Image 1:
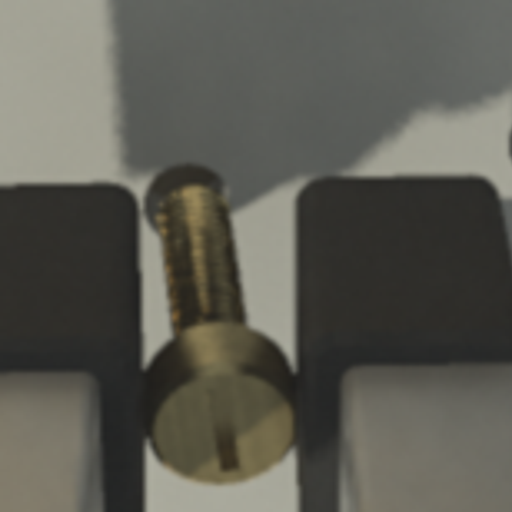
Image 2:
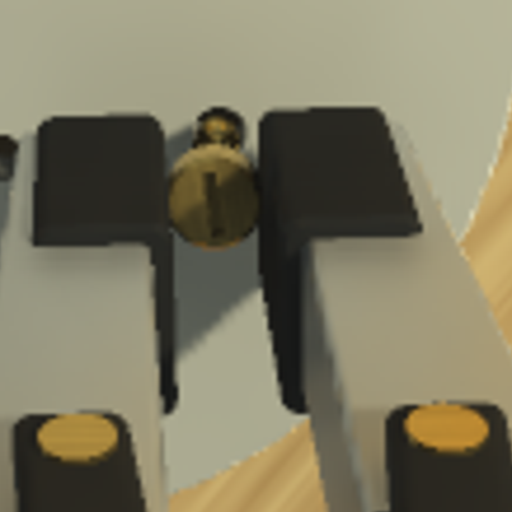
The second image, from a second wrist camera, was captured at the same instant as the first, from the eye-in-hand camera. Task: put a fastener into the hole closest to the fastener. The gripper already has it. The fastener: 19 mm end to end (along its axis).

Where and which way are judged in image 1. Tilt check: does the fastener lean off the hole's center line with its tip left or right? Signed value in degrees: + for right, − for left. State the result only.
1
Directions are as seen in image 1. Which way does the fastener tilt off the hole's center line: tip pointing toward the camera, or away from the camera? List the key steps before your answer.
Tip at (194, 215)
10 mm back along its center line: (209, 324)
If it were straight, that would be at (209, 301)
The difference has a component of 23.4 px away from the camera
At about 17.51 px/mm, that's 23.4 / 17.51 = 1.3 mm
Its rear end leans asin(1.3 / 10) = 7° that way, so its tip points toward the camera
Answer: Toward
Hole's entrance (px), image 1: (186, 204)
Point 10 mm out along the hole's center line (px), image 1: (201, 288)
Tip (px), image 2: (216, 139)
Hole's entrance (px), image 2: (220, 132)
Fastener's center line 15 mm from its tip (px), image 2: (214, 189)
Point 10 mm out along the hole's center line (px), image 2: (218, 179)
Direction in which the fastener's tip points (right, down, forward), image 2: [0.12, -0.19, 0.97]
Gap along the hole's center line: 1.5 mm
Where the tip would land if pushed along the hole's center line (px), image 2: (216, 132)
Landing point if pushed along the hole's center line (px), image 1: (191, 202)
